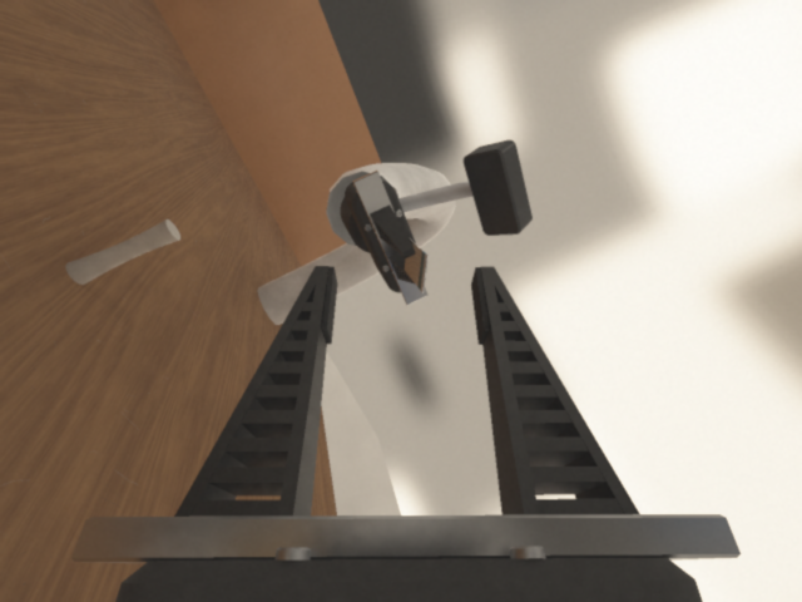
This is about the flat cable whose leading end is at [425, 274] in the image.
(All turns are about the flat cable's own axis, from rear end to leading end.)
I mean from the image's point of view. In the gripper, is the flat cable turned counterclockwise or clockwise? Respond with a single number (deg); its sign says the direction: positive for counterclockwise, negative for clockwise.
-28
